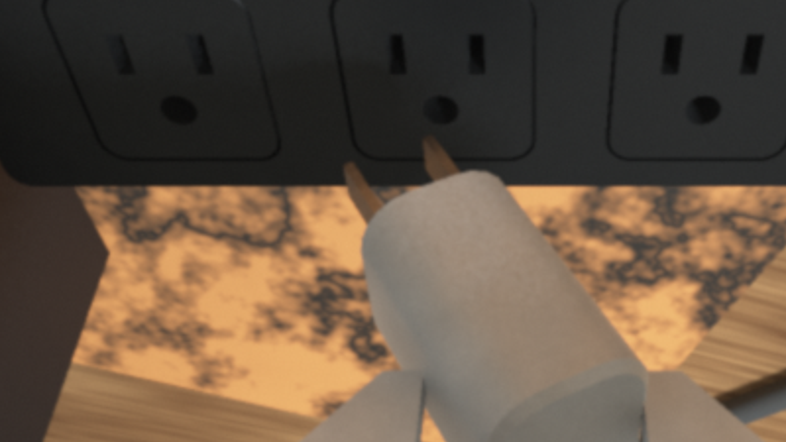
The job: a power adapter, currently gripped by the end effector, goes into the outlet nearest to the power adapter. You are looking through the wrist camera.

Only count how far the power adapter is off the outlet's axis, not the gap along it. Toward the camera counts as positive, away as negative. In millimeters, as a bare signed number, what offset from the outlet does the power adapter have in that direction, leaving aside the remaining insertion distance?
-5
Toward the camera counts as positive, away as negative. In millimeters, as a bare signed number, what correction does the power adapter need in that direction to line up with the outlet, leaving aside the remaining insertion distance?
5
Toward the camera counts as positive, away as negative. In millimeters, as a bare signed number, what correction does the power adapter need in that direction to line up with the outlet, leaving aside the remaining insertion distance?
5
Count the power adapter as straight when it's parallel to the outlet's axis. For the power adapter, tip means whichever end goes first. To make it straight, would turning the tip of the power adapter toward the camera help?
Yes
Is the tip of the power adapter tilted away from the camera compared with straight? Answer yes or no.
yes
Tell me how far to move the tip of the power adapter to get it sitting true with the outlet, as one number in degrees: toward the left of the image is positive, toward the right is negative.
-28°
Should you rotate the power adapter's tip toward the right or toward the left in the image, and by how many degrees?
Toward the right, 28°
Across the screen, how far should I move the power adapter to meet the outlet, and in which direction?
5 mm to the right
